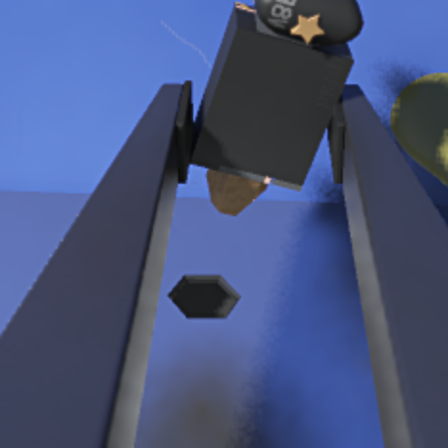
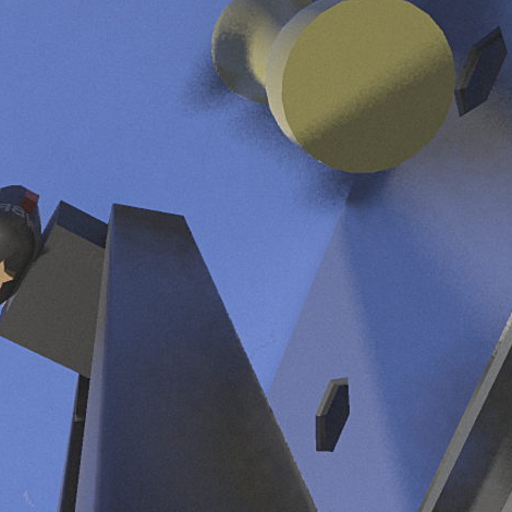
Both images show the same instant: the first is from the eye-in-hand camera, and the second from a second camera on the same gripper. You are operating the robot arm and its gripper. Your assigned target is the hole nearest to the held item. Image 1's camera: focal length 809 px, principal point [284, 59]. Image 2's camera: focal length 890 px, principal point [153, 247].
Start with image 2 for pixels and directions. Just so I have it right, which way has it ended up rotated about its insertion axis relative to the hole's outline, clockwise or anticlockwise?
Clockwise
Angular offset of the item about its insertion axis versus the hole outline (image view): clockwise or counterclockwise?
clockwise
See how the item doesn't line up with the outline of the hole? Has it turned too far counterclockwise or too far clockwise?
clockwise
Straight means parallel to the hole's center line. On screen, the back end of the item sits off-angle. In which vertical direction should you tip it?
Down
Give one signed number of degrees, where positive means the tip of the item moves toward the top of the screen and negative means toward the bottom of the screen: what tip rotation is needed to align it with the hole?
9.7
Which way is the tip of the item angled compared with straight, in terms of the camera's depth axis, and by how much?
Away from the camera, 5.0°
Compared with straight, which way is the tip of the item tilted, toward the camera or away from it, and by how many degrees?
Away from the camera, 5.0°
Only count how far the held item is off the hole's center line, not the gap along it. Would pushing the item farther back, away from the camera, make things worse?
Yes
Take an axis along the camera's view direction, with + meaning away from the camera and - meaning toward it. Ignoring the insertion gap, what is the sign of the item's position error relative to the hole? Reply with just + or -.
+
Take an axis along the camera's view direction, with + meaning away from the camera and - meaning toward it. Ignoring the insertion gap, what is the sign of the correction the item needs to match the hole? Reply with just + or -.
-
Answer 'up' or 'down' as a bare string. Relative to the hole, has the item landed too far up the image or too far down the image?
up
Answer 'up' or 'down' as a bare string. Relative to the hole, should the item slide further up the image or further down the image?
down
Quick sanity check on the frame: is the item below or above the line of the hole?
Above
